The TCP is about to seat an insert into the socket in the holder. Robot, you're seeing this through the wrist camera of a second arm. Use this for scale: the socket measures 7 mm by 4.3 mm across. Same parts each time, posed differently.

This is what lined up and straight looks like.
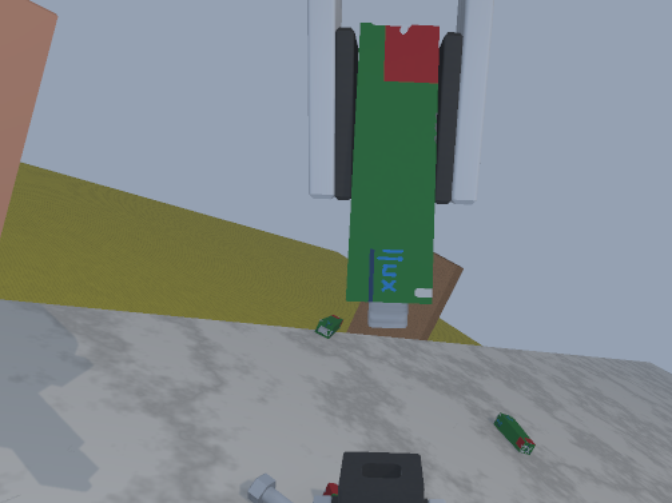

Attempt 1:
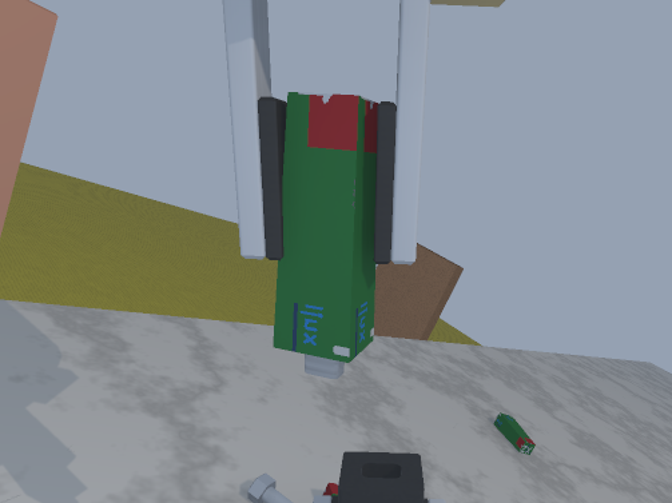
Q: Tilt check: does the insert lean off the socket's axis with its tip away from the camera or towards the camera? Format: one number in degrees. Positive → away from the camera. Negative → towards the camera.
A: 2

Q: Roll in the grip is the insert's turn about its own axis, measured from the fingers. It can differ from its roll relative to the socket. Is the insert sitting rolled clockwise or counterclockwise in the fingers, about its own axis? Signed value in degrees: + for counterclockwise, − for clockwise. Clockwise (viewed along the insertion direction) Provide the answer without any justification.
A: -18

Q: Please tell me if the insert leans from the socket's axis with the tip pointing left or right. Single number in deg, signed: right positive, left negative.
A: -2
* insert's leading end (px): (324, 372)
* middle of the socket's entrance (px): (381, 470)
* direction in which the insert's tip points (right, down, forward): [-0.08, 0.95, 0.31]
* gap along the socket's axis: 18.2 mm

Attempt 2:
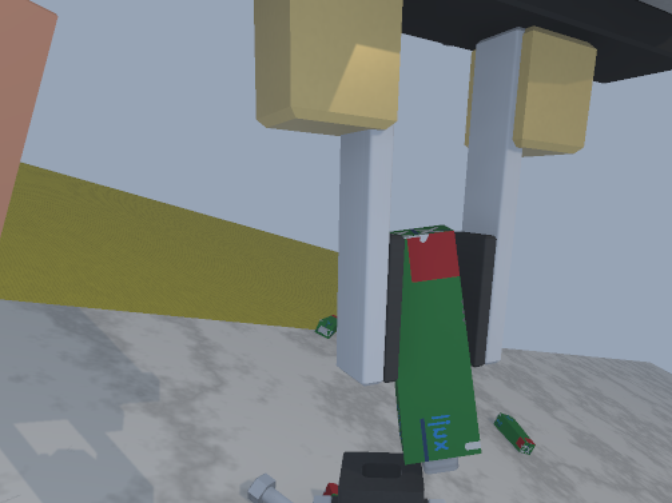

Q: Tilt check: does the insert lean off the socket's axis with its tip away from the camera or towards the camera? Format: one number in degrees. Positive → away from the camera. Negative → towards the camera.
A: 1

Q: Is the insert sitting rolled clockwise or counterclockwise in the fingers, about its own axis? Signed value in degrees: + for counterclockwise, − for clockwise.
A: -27

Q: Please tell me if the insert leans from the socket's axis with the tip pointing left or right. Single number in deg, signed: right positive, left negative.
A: 9

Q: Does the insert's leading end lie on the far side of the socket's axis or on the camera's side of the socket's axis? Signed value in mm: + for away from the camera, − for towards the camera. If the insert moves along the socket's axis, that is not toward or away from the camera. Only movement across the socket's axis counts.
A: 1.0
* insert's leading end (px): (440, 467)
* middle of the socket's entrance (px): (381, 470)
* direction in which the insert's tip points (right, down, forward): [0.12, 0.95, 0.29]
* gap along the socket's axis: 0.9 mm

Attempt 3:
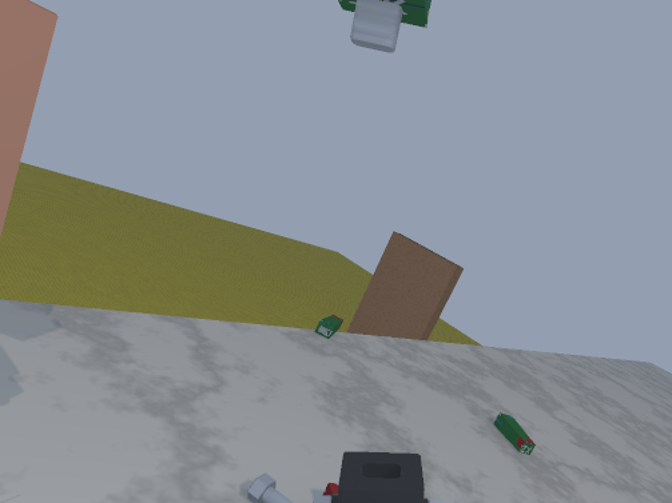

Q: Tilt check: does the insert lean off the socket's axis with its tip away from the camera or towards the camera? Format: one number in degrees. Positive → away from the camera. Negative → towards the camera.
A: -1

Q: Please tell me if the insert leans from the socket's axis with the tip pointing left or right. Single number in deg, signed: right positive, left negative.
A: -10

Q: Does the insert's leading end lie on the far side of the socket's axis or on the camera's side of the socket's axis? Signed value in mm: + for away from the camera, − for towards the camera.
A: 1.4
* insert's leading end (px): (372, 46)
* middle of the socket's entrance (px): (381, 470)
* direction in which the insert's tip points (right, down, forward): [-0.22, 0.94, 0.27]
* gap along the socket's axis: 66.1 mm

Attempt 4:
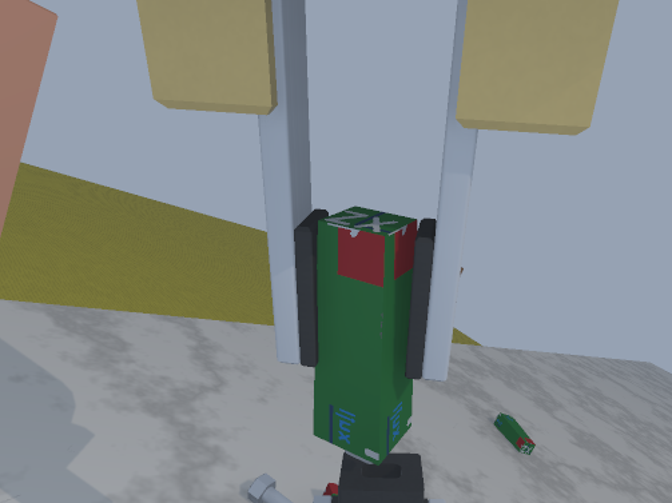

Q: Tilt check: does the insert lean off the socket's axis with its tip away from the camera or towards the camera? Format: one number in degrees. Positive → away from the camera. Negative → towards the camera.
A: 12

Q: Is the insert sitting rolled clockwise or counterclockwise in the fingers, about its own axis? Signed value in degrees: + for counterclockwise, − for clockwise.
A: -22

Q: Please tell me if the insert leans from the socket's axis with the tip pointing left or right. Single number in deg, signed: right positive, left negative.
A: 0

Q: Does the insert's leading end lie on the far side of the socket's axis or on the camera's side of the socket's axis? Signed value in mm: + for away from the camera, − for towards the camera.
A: -0.4
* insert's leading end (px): (362, 452)
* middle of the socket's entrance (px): (381, 470)
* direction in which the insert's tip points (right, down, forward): [-0.05, 0.87, 0.48]
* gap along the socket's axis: 3.6 mm

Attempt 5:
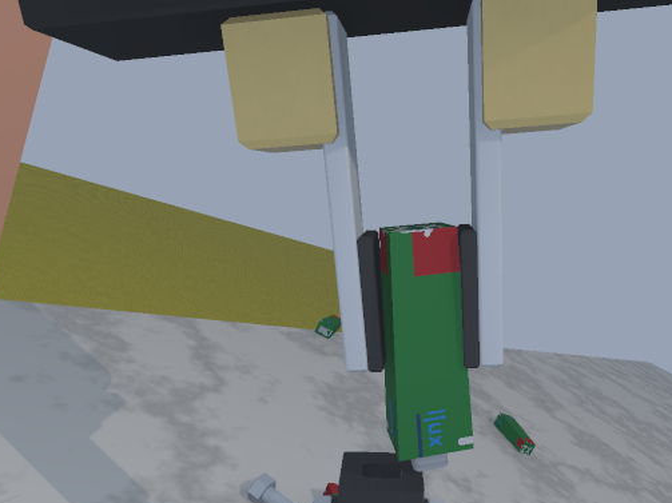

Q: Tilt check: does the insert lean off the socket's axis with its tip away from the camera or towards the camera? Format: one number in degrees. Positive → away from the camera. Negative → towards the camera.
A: 0

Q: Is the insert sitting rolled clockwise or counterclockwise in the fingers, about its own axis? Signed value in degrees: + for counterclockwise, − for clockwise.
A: 15

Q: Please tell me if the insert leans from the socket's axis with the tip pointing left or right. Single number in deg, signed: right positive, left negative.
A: 6

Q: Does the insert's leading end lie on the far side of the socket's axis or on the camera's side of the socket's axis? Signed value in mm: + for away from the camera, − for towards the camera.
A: 1.0
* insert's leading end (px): (429, 464)
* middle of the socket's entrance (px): (381, 470)
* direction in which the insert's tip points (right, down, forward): [0.07, 0.96, 0.28]
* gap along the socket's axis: 1.3 mm
